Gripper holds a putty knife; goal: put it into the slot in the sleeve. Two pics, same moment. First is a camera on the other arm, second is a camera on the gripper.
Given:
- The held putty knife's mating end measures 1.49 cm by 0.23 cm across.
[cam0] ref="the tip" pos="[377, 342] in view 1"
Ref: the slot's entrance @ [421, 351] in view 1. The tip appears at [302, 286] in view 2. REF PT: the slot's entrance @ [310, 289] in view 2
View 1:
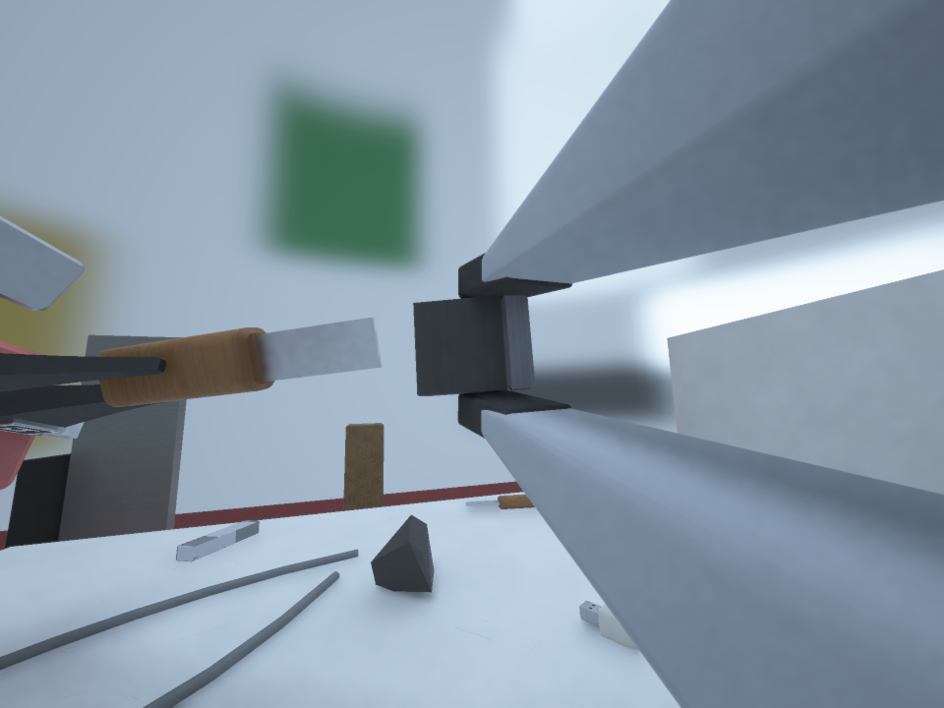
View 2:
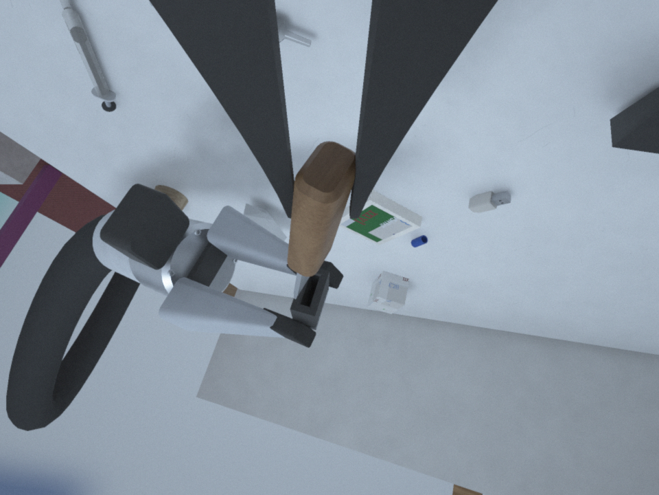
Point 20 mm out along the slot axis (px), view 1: [356, 357]
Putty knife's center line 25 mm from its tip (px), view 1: [302, 352]
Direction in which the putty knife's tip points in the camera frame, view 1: [0.97, -0.12, -0.19]
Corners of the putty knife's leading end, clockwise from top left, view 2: [308, 273], [310, 274], [295, 299], [293, 298]
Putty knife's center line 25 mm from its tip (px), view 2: [306, 267]
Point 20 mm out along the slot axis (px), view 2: [308, 276]
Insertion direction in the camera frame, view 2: [-0.01, 0.43, 0.90]
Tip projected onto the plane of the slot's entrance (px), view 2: [303, 294]
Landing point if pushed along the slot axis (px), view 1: [418, 338]

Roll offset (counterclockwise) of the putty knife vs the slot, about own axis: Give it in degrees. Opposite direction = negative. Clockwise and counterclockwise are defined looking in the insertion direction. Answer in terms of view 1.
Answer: -11.8

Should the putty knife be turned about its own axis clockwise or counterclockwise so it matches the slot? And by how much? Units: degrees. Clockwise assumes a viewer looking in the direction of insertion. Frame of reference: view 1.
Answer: 11.8 degrees counterclockwise

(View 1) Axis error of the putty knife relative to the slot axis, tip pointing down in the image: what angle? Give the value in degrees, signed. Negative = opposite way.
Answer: -2.7

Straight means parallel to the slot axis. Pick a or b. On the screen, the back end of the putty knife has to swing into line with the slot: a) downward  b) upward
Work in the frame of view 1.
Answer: b

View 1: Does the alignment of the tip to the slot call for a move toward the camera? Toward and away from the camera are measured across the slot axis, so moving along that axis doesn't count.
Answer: No

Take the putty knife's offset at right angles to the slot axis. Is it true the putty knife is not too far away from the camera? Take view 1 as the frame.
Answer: Yes

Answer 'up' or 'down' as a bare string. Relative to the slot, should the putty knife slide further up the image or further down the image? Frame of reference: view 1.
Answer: down

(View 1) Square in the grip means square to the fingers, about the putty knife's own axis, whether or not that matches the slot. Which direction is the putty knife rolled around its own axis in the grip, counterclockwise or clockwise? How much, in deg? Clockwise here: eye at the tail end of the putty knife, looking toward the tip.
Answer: 28.8 degrees clockwise

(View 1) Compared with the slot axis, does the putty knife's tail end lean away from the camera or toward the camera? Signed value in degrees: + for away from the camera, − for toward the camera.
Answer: 6.5

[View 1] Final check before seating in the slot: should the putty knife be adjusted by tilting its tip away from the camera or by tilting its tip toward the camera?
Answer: It should be adjusted by tilting its tip 6.5° away from the camera.
